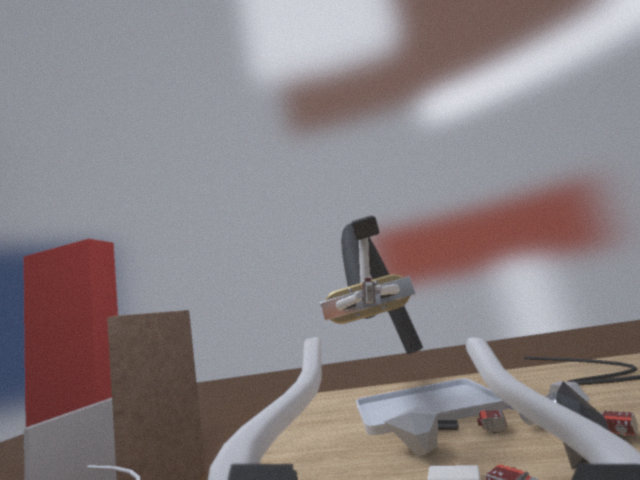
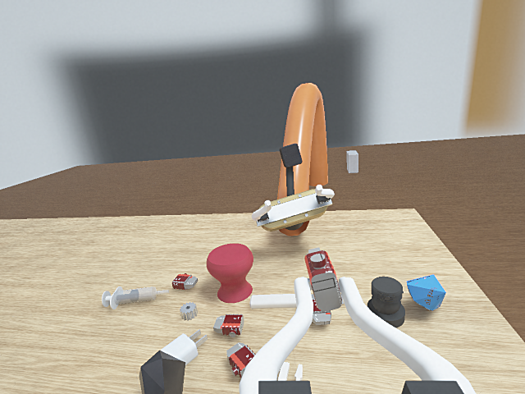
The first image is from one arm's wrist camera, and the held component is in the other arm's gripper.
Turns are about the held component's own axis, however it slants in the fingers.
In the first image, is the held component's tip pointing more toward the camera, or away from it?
toward
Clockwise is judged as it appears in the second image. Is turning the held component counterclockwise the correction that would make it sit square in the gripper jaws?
no
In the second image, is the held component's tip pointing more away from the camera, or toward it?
away
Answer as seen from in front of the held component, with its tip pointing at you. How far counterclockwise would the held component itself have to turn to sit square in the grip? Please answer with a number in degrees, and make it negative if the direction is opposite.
+15
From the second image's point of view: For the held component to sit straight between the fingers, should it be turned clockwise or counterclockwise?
clockwise
